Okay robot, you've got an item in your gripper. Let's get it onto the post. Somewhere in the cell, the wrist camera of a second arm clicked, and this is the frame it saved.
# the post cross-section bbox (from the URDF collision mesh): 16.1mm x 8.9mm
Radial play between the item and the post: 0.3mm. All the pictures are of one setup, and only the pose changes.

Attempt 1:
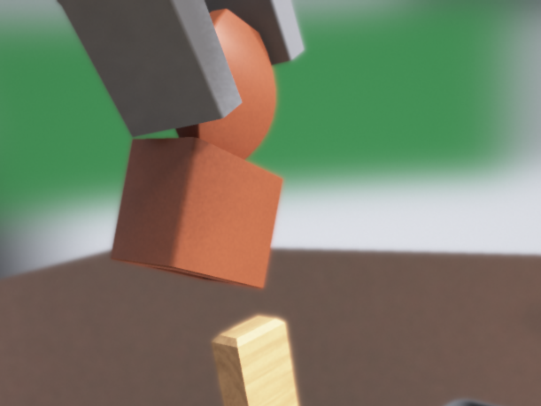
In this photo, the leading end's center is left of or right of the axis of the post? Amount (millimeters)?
Left, 10.4 mm

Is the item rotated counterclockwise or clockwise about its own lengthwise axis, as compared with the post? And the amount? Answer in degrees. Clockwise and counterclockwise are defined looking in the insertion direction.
Counterclockwise, 2.8°

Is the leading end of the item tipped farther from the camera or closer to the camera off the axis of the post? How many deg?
Closer, 17.7°

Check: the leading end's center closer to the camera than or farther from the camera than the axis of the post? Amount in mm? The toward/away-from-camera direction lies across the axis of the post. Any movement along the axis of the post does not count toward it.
Closer, 7.0 mm

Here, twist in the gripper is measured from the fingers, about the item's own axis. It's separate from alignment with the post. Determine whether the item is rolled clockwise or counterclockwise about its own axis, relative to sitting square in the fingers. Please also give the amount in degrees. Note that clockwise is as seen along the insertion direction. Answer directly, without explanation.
Clockwise, 19.1°
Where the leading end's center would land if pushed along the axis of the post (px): [204, 345]

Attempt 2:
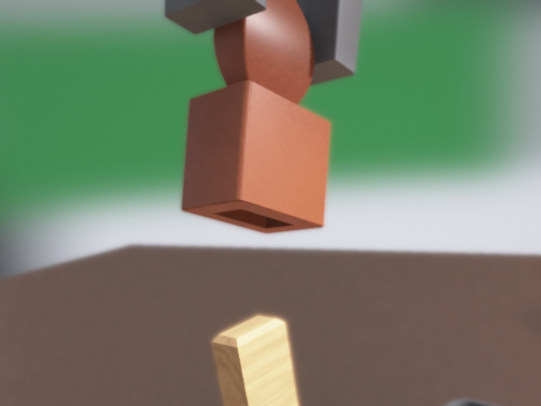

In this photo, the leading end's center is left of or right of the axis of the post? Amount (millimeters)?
Right, 5.6 mm

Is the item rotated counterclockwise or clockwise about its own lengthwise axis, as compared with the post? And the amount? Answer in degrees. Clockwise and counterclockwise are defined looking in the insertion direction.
Clockwise, 1.0°

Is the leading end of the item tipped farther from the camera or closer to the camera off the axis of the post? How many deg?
Closer, 22.8°

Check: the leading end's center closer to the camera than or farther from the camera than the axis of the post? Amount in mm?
Farther, 2.9 mm

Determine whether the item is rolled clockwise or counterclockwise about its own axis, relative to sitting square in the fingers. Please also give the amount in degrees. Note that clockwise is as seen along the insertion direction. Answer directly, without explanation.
Clockwise, 3.8°
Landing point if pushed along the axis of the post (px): [270, 318]
